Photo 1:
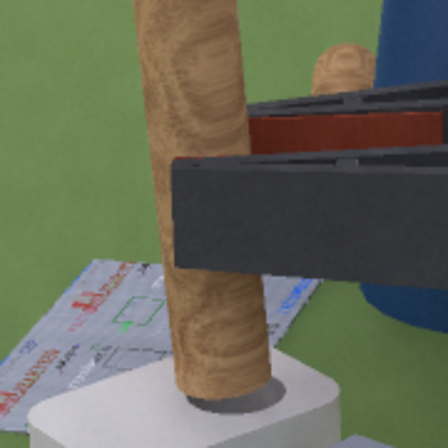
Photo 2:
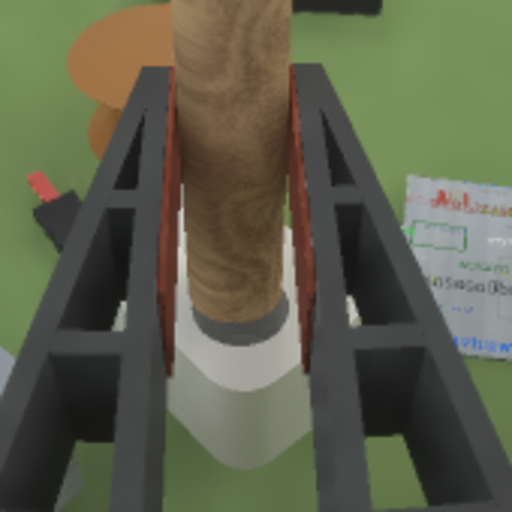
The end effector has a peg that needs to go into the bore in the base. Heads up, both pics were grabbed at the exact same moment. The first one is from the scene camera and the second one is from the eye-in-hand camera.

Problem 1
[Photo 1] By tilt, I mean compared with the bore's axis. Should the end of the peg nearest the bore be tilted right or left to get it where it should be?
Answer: left

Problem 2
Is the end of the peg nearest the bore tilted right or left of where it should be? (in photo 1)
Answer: right

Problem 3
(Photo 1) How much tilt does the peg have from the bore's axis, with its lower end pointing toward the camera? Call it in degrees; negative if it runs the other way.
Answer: 1

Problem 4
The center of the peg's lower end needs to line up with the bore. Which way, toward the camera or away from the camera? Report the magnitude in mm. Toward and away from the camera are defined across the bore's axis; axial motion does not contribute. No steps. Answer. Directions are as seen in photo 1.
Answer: Away, 1 mm

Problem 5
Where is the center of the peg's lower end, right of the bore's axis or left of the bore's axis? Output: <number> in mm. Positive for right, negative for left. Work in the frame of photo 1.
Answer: -2

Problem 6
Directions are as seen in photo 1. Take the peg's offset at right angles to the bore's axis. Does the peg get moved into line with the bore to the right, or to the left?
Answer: right
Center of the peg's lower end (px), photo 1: x=223, y=378
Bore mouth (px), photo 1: x=235, y=392
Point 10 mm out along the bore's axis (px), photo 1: x=234, y=341
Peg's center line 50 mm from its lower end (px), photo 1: x=196, y=113
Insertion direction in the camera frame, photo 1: [0.12, 0.86, 0.49]
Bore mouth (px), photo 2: x=240, y=306
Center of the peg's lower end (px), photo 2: x=235, y=287
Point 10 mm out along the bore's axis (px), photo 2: x=240, y=271
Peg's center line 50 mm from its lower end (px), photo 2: x=232, y=52
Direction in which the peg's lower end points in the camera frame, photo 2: [0.02, 0.82, 0.57]
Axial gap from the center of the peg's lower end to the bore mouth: 3 mm
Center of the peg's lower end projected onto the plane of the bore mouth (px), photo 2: x=235, y=298
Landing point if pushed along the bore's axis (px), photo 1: x=224, y=394

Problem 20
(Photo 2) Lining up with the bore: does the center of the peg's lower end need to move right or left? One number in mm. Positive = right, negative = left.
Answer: 1

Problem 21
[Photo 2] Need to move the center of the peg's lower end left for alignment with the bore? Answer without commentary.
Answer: No
